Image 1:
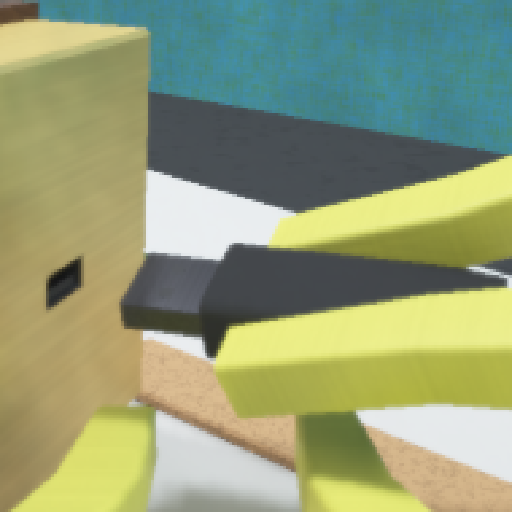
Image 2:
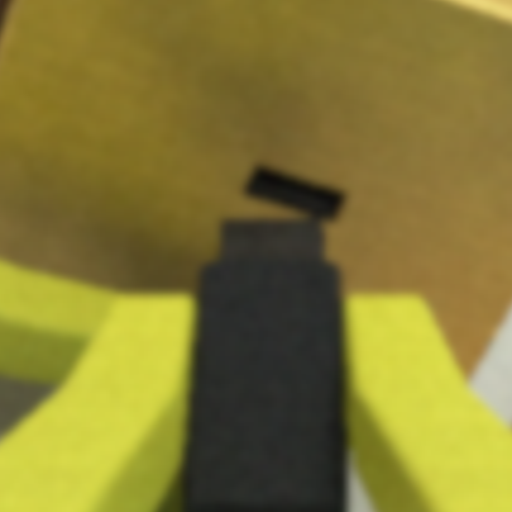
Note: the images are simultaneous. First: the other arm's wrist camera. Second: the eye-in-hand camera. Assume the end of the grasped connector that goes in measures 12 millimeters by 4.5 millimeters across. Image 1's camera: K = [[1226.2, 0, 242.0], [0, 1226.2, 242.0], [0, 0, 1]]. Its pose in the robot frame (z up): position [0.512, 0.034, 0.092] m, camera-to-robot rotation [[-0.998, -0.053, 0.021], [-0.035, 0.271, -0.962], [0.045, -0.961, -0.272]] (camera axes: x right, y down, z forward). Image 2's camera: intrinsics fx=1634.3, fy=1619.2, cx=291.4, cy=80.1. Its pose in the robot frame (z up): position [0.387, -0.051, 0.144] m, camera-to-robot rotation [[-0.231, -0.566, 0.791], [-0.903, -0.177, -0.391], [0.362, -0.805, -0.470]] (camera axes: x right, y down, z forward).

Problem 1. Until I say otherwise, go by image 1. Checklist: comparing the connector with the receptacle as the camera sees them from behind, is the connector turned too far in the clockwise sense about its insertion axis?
No
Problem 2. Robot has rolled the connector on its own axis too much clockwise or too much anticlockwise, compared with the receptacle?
anticlockwise
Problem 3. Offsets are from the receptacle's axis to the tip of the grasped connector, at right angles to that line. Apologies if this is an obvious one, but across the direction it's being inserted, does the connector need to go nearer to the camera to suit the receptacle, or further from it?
further
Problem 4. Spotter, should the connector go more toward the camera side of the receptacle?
No
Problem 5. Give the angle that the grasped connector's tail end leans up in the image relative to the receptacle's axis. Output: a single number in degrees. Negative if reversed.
1
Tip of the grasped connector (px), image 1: (135, 289)
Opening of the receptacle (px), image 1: (65, 282)
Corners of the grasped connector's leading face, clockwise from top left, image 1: (148, 250), (152, 275), (122, 328), (118, 303)
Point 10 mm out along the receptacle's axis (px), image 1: (130, 291)
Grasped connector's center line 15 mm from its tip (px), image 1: (239, 302)
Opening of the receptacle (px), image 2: (295, 193)
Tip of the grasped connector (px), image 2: (272, 232)
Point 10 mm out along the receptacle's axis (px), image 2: (295, 240)
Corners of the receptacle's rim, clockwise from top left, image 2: (255, 163), (349, 193), (334, 223), (241, 194)
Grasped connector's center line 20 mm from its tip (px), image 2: (269, 338)
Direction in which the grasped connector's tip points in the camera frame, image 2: [0.01, -0.49, 0.87]
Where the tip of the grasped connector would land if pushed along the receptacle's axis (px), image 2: (273, 175)
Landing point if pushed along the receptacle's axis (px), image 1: (54, 277)
